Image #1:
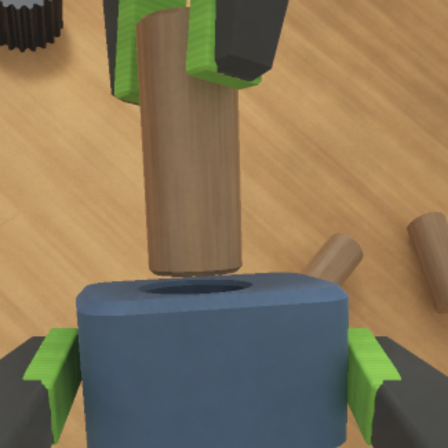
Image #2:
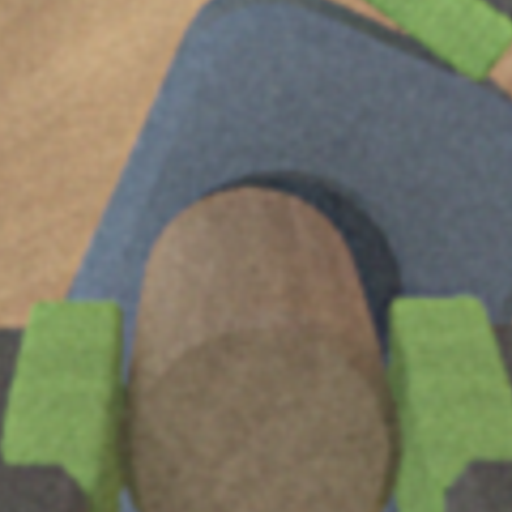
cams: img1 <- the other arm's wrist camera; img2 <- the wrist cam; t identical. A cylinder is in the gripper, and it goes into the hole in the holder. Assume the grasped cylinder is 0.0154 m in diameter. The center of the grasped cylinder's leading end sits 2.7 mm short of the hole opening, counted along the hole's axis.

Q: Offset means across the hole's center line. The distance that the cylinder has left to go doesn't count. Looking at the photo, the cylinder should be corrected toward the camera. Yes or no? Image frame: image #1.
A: No
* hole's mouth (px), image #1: (195,286)
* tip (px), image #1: (195,272)
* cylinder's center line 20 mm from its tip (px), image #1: (190,144)
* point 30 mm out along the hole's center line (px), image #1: (188,98)
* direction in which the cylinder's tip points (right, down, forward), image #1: [0.04, 0.98, 0.22]
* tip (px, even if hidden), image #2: (249,291)
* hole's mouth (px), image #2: (281,302)
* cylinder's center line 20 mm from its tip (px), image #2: (254,364)
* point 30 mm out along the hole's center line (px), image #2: (297,420)
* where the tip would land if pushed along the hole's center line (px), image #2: (249,283)
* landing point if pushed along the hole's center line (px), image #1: (196,288)
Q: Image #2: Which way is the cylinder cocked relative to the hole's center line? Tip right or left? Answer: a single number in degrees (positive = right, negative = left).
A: 0
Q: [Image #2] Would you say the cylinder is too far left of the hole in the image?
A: Yes
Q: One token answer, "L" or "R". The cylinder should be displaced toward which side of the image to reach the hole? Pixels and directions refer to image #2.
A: R
